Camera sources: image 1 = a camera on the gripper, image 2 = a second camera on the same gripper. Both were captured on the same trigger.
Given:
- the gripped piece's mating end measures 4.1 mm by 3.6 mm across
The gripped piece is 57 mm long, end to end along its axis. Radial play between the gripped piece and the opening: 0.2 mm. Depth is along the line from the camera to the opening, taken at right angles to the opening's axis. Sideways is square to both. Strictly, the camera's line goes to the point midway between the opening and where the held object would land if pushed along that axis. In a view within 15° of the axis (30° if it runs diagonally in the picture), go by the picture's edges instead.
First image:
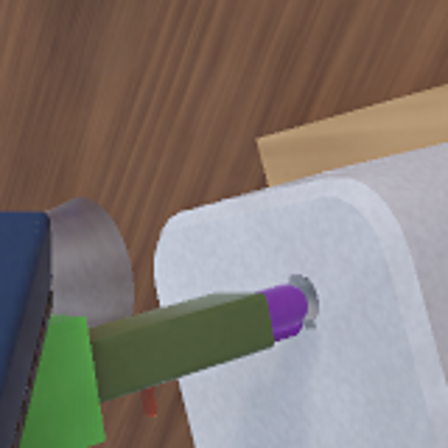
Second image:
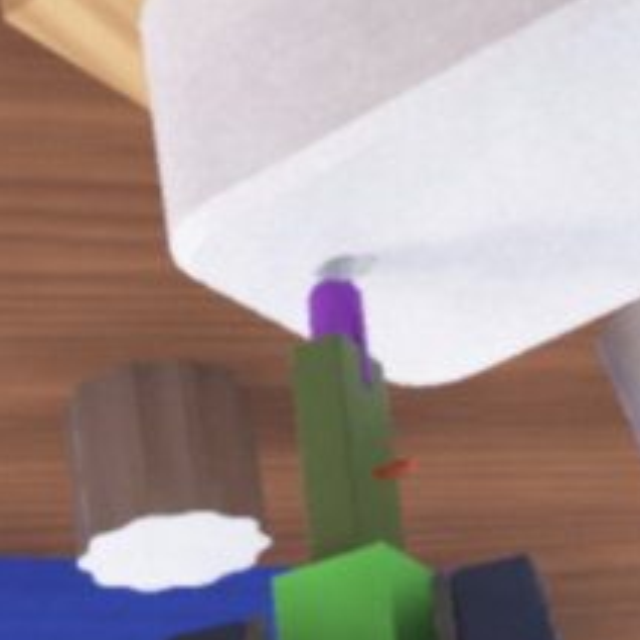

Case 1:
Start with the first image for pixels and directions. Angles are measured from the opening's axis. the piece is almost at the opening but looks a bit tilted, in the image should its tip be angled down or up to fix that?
its tip should be angled up.

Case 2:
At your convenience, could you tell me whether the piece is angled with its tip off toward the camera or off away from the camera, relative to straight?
Away

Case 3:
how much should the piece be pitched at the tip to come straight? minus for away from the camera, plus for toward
+3°

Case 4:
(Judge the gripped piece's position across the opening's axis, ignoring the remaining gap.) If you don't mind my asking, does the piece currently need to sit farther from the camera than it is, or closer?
farther

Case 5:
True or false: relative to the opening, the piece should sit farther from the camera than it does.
True

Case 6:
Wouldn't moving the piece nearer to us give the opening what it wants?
No
